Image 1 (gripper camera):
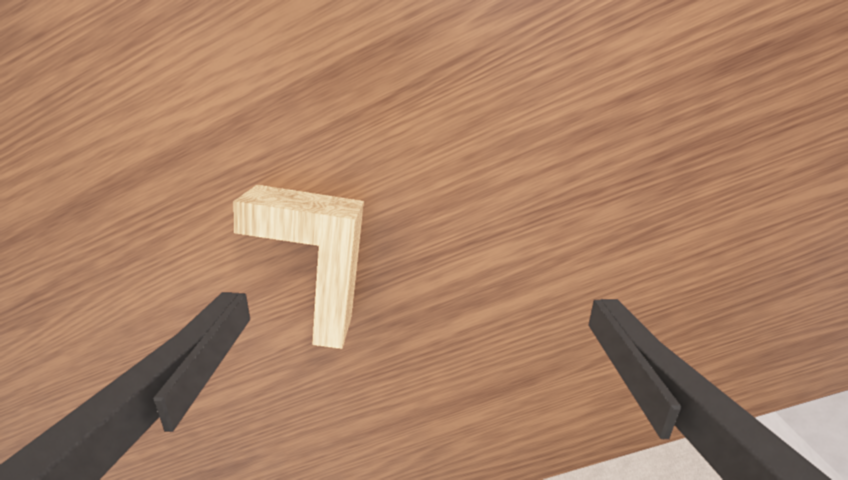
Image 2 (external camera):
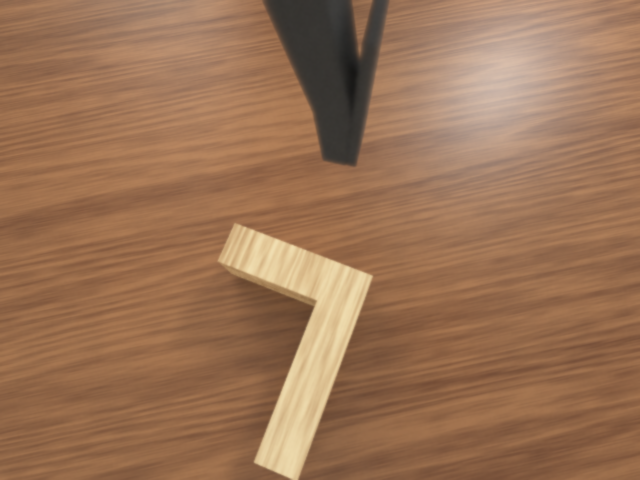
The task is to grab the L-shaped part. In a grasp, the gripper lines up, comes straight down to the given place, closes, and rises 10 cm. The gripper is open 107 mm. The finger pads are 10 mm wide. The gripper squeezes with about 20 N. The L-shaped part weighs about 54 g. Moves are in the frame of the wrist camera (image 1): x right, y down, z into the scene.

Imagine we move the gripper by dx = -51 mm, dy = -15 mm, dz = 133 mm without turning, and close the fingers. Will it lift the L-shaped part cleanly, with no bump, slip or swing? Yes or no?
Yes

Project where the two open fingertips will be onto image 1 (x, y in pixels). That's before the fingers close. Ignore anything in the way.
[258, 249] and [425, 252]

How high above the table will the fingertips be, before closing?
11 mm
